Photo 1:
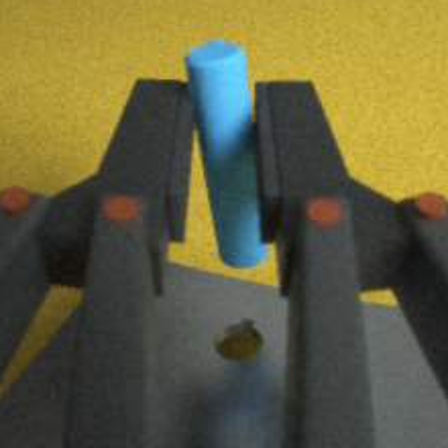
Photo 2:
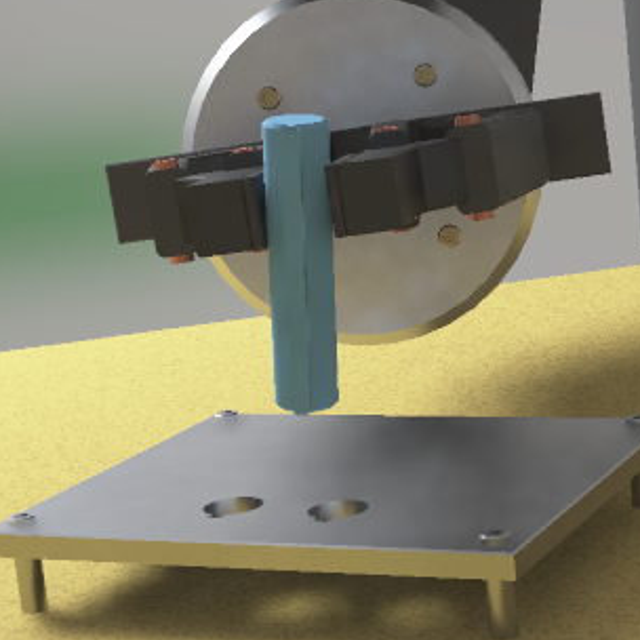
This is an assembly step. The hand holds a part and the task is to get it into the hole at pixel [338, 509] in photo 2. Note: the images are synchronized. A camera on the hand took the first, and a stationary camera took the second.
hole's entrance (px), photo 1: (238, 342)
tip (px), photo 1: (244, 254)
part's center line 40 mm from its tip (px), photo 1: (220, 98)
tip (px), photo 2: (307, 404)
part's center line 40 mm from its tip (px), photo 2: (297, 177)
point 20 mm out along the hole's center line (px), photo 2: (326, 402)
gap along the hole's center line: 22.1 mm
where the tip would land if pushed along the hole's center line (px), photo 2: (320, 525)
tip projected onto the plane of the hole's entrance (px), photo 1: (246, 311)
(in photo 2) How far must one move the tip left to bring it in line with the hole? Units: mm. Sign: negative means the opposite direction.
-3.4
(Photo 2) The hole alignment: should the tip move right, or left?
right
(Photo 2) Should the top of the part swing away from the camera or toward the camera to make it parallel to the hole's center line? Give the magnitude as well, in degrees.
away, 5°
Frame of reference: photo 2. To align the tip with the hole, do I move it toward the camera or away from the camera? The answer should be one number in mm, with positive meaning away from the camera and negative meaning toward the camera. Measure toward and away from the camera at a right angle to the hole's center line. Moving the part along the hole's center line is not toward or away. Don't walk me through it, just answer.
9.3
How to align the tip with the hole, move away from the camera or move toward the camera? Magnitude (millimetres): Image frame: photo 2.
away, 9.3 mm
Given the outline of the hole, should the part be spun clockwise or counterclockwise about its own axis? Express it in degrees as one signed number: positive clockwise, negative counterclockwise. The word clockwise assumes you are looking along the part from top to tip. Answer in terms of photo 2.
20
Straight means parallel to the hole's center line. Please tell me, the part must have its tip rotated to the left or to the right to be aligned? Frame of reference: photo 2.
To the right.
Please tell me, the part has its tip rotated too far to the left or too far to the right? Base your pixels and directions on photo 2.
Too far to the left.
